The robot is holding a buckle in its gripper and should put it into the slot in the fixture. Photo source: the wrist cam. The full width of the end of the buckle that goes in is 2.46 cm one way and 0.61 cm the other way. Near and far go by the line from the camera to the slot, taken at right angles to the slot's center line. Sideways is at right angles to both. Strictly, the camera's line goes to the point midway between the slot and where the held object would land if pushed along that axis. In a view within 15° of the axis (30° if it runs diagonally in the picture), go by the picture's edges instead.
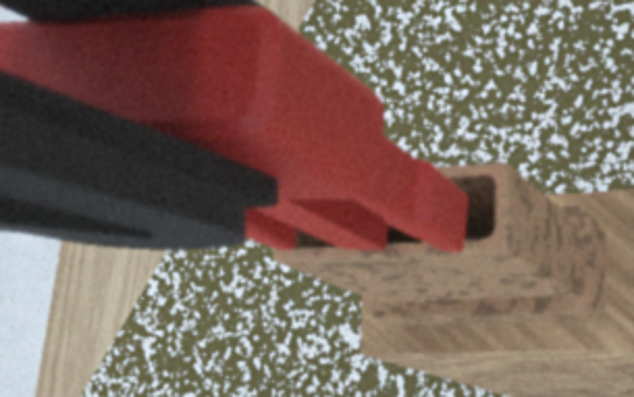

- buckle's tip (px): [368, 222]
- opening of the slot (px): [386, 212]
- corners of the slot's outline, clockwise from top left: [284, 188], [496, 173], [495, 238], [282, 249]
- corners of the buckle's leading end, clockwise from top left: [279, 194], [468, 193], [463, 252], [274, 249]
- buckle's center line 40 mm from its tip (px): [129, 94]
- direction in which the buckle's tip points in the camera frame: [0.31, 0.07, 0.95]
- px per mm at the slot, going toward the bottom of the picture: 9.1
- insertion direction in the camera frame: [0.31, 0.07, 0.95]
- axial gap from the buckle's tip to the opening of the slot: 4.4 mm
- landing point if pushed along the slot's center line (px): [386, 232]
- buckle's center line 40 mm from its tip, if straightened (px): [129, 94]

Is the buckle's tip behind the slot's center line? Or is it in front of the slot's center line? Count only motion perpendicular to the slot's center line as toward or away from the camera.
in front

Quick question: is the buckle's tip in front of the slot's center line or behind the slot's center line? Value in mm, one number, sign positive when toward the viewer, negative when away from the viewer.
1.1

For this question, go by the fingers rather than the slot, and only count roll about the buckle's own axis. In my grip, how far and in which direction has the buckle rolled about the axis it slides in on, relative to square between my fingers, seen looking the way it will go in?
3° clockwise

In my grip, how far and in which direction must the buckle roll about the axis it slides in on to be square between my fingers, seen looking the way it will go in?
3° counterclockwise

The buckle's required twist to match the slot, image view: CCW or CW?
CCW

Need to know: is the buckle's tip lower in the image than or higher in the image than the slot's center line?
lower

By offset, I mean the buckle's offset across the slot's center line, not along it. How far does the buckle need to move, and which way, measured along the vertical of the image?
1.8 mm toward the top
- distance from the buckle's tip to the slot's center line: 2.1 mm
